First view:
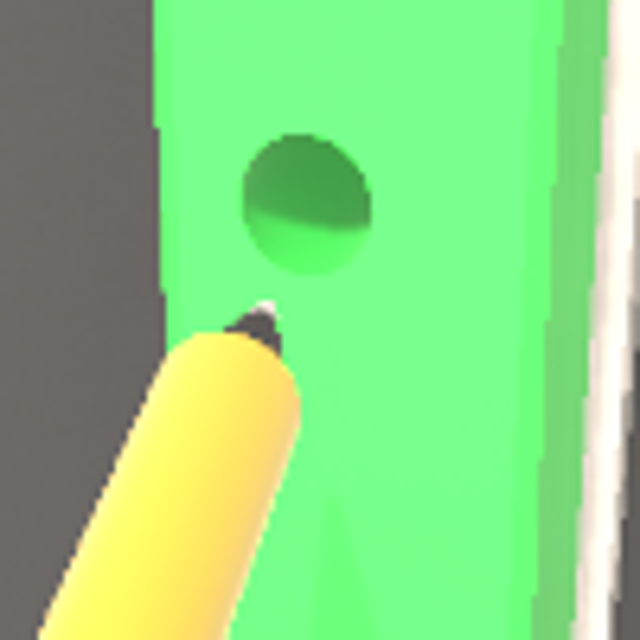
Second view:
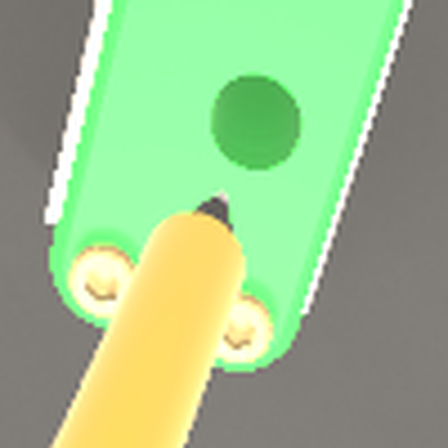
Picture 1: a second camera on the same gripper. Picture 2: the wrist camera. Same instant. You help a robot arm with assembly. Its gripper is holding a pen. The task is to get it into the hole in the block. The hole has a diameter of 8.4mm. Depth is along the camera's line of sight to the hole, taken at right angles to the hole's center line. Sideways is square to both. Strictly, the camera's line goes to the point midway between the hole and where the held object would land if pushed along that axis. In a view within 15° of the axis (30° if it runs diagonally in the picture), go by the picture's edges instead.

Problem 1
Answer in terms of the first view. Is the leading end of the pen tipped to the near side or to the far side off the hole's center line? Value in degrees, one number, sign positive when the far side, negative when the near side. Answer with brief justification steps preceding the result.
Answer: If it were straight, the pen would be seen about 24° from end-on
It's seen about 22° from end-on
Its tail end leans 24 - 22 = 2° to the near side, so its leading end points to the far side
Answer: 2
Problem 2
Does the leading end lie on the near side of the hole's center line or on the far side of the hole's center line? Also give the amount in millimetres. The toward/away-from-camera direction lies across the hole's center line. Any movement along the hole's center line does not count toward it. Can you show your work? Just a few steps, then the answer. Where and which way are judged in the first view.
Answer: The first view: leading end at (268, 306), hole at (305, 205)
The second view: leading end at (222, 195), hole at (255, 123)
Let g be the gap along the axis, d the offset away from the first view's camera, and s the offset to the right in the first view
s ≈ 1.0 mm
In the first view it looks 5.6 mm out along the axis: 0.38 g + 0.93 d - 0.01 s = 5.6
In the second view it looks 6.1 mm out along the axis: 0.32 g - 0.77 d - 0.55 s = 6.1
Solving: g = 17.8 mm, d = -1.2 mm
Answer: near side, 1.2 mm
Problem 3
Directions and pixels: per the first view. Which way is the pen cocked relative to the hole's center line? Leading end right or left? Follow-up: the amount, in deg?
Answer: left, 3 deg
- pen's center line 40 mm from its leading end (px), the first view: (144, 612)
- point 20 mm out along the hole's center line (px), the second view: (239, 205)
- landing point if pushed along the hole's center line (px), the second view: (238, 122)
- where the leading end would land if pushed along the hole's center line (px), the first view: (329, 199)
